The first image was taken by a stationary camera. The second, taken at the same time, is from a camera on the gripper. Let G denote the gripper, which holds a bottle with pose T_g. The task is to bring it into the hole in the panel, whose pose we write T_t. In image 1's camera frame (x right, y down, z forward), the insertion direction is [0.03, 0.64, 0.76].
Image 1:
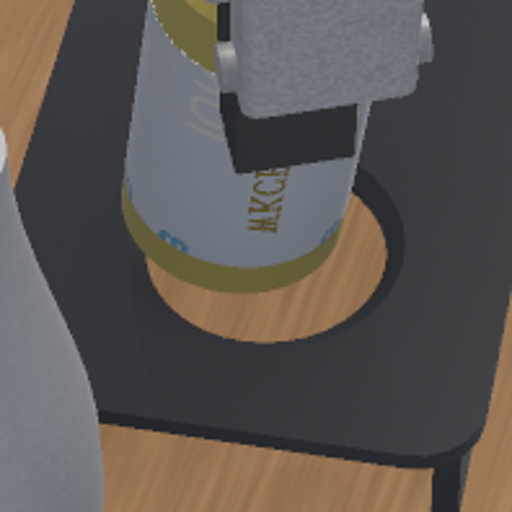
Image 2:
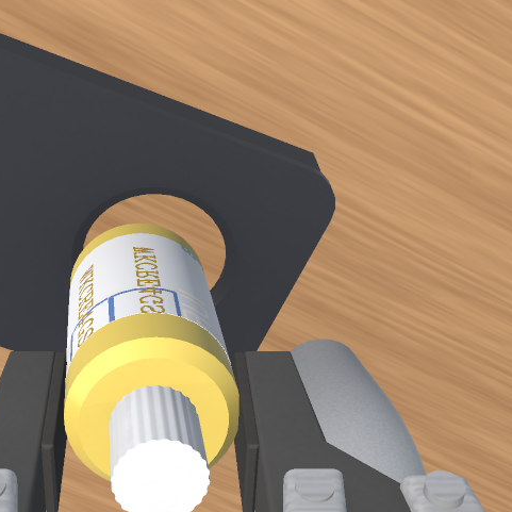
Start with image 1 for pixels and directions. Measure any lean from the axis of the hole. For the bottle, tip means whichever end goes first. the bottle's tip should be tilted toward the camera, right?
yes

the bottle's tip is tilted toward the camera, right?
no

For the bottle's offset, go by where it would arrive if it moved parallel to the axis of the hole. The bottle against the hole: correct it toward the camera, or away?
toward the camera

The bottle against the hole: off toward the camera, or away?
away

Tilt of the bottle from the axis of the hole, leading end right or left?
Left

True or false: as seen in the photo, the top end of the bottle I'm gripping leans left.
False
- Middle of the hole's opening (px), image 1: (266,242)
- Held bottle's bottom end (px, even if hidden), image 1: (230,216)
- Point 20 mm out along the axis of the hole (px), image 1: (263,119)
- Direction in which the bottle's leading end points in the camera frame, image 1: [-0.10, 0.61, 0.79]
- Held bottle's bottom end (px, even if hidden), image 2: (137,281)
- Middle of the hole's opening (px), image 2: (154,261)
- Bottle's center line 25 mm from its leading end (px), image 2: (145,349)
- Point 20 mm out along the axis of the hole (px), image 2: (154,324)
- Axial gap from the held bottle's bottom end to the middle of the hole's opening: 1.6 mm
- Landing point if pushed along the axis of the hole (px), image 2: (137,276)
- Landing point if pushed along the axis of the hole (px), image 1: (230,225)

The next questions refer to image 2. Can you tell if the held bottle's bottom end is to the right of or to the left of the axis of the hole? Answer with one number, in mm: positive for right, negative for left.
-3.1

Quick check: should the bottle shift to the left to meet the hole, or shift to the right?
It should shift to the right.
